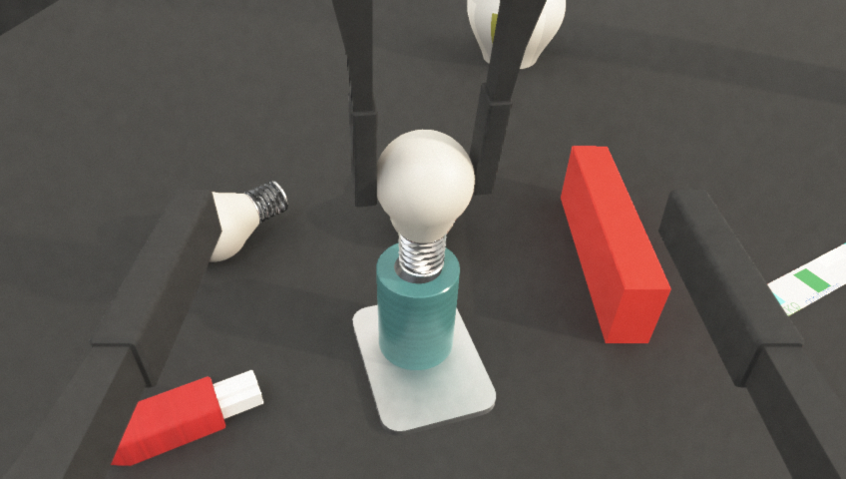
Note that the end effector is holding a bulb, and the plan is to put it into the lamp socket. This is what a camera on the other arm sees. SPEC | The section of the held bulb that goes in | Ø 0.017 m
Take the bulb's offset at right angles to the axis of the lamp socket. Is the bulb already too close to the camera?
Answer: Yes
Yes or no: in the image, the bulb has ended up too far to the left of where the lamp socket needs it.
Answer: No
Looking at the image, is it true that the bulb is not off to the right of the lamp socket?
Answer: No
